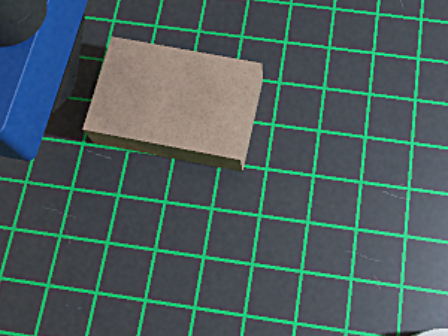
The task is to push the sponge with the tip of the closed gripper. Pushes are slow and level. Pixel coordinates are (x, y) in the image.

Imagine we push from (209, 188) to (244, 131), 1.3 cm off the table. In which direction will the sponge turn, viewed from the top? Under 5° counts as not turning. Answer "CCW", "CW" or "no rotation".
CCW
